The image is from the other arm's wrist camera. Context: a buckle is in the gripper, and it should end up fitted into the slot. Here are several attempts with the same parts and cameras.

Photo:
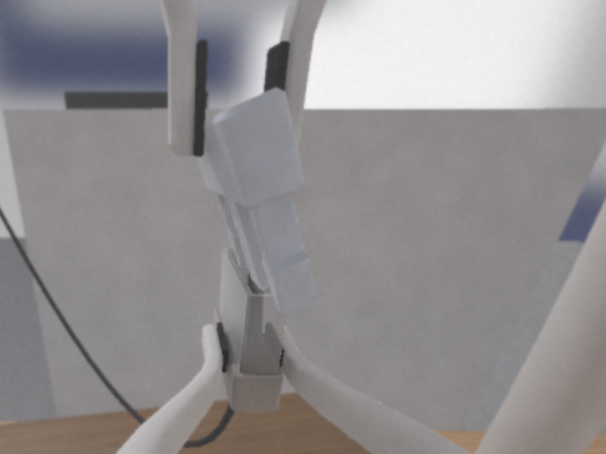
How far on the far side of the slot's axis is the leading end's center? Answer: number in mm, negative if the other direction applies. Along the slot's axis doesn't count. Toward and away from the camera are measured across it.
-21
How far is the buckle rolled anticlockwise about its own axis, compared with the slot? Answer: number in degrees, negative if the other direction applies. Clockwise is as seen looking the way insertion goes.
4
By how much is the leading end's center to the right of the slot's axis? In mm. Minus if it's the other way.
5
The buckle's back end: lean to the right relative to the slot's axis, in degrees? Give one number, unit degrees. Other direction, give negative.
-21
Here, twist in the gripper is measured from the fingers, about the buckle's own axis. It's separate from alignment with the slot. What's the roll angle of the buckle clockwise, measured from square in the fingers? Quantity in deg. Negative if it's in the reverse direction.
1

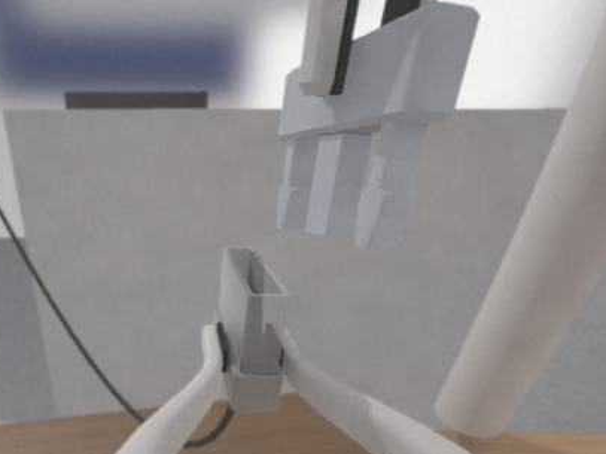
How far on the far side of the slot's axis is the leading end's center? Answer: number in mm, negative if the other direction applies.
-13
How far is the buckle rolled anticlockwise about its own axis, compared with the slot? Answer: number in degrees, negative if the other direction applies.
13
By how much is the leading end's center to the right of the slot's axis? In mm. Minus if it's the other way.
17
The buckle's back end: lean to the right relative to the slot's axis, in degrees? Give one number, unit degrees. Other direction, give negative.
0
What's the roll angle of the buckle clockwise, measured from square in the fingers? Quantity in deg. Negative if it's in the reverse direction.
0

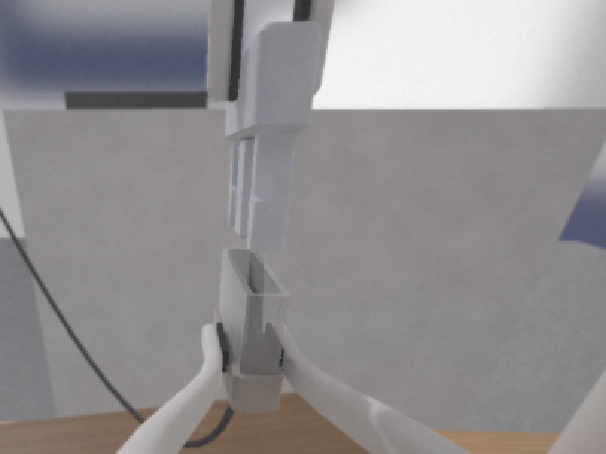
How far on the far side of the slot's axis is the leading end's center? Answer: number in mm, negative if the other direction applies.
-13
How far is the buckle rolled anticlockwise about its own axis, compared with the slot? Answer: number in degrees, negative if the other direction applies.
-2
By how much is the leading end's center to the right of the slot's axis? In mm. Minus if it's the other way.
-1
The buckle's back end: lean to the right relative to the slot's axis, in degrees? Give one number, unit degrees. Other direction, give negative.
-2
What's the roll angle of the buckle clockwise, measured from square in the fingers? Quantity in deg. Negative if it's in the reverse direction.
-3

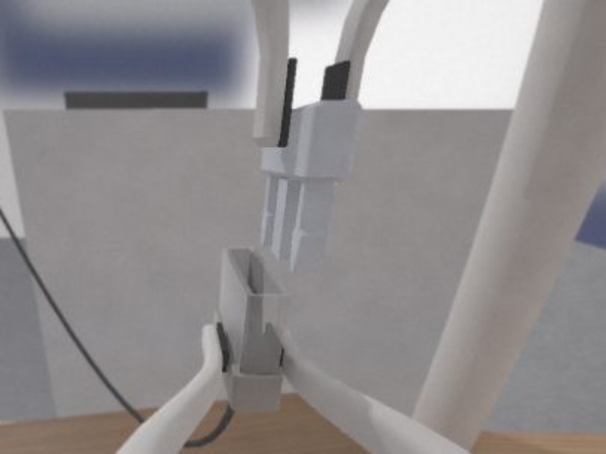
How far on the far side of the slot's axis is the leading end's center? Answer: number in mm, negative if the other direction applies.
4
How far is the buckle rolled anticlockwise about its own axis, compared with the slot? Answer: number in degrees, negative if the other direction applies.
0
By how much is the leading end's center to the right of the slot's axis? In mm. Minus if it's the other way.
9
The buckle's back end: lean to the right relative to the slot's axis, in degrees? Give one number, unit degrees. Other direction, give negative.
-1
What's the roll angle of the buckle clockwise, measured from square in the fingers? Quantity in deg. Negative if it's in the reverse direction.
15

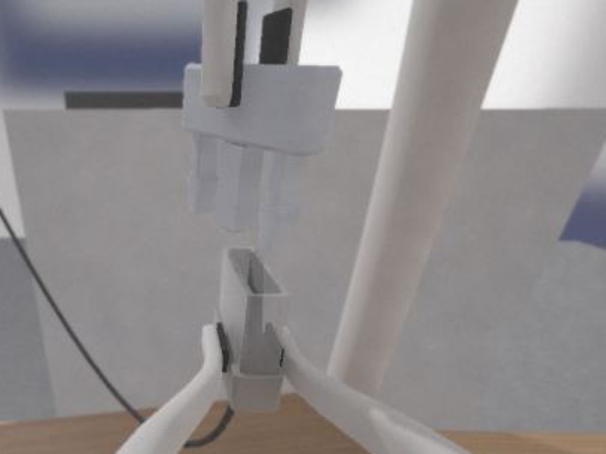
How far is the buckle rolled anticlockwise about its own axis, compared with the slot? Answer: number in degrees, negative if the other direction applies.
29
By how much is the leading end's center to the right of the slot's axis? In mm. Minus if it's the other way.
-6
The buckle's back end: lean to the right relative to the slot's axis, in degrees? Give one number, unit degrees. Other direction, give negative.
2
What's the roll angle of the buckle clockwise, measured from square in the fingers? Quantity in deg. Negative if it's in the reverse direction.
-1

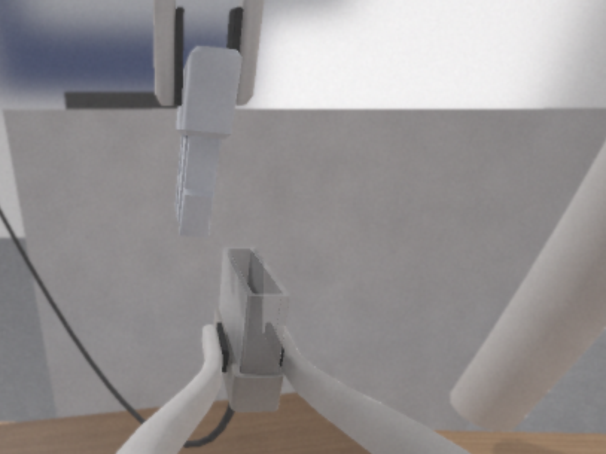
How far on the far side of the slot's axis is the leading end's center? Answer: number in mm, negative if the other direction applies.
0
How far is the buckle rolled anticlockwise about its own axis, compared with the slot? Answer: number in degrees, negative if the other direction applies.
0
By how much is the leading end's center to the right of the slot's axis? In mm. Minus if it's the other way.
-17
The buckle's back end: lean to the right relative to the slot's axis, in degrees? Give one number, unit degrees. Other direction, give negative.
5
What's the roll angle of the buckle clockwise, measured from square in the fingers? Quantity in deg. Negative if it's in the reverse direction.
2

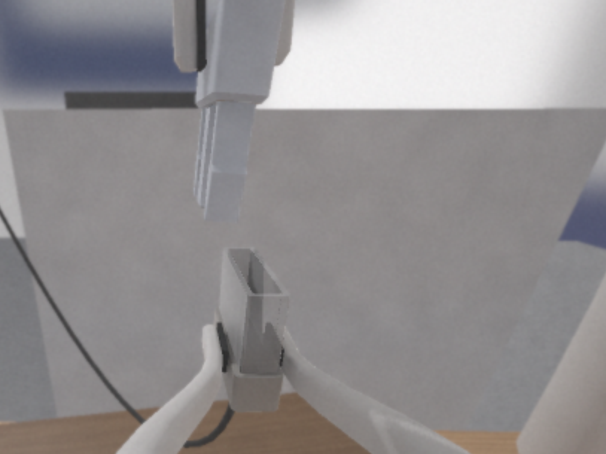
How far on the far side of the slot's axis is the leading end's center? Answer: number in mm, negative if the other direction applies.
-10
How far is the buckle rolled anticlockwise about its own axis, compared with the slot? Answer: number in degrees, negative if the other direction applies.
0
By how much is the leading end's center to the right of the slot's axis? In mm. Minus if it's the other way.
-11
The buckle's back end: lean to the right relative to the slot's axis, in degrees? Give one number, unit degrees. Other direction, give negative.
4
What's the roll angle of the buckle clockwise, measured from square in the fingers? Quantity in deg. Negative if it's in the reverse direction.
0

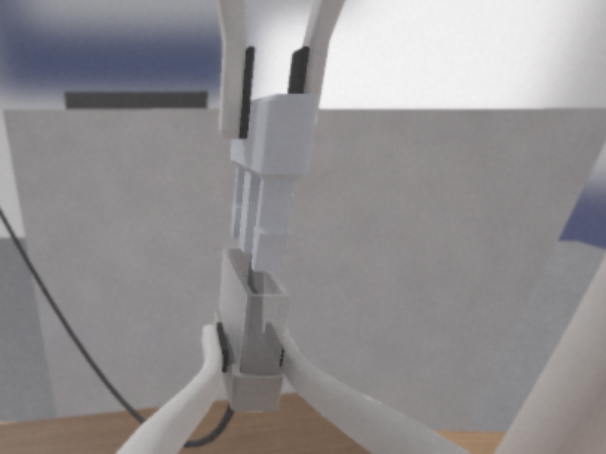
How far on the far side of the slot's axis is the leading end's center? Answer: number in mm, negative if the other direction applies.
0
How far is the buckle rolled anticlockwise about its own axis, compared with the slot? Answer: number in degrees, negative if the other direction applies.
0
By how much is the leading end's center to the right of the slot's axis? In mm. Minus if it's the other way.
0
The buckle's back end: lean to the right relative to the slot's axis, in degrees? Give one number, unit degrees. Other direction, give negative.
0
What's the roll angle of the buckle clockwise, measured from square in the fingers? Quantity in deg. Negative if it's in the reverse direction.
0
